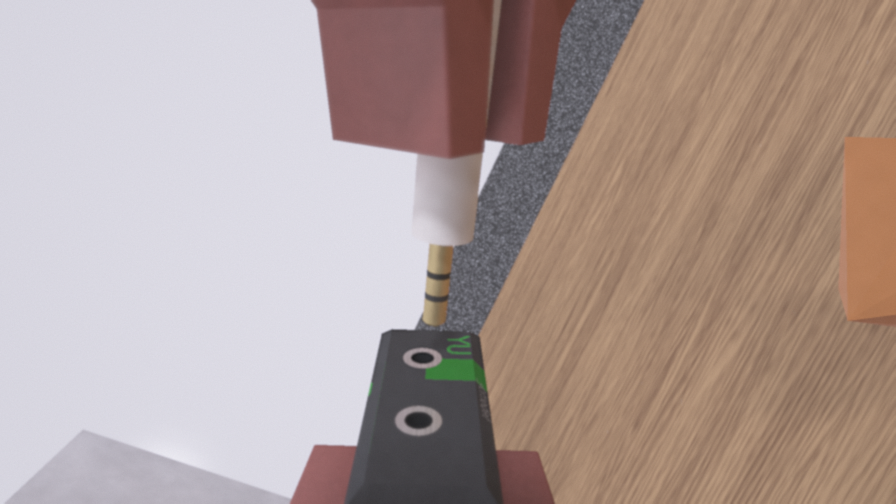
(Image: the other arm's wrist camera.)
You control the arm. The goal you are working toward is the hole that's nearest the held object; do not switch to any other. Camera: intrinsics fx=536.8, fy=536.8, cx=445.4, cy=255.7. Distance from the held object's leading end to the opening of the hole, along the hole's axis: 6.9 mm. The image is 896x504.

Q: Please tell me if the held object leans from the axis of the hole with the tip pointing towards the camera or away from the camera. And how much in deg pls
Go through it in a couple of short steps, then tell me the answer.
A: If it were straight, the held object would be seen about 63° from end-on
It's seen about 62° from end-on
Its rear end leans 63 - 62 = 1° towards the camera, so its tip points away from the camera
=> Away, 1°
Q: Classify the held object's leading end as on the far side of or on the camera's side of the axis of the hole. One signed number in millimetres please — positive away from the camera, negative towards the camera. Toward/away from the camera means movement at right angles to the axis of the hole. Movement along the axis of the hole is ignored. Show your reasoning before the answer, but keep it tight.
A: Tip at [433, 322], hole at [422, 358]
Gap along the axis ≈ 6.9 mm
Pushed straight in, it lands at [432, 362]
Its miss has a component of 4.1 px towards the camera
Scale that way ≈ 3.34 px/mm
Offset = 4.1 / 3.34 = 1.2 mm
=> -1.2
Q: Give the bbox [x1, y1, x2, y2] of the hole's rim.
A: [410, 352, 434, 364]
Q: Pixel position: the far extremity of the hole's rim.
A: [422, 352]
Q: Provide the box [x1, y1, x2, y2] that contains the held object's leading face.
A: [425, 318, 441, 326]
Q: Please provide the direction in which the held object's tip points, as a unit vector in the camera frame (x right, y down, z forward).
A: [-0.09, 0.93, 0.35]
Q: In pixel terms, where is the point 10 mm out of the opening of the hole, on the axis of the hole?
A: [424, 300]
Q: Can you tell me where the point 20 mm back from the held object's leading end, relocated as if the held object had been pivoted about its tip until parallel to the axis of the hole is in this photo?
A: [439, 192]
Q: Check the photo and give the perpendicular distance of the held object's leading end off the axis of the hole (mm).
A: 2.0 mm
